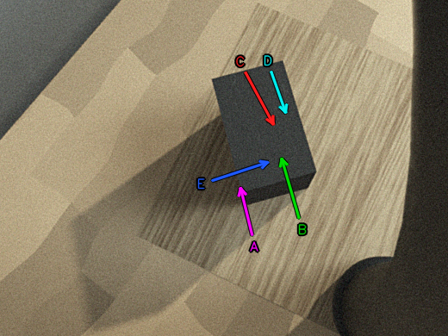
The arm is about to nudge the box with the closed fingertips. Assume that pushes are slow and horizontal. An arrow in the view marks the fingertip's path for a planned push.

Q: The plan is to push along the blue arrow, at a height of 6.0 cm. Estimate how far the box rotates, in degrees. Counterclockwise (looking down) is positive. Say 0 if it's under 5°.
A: 31
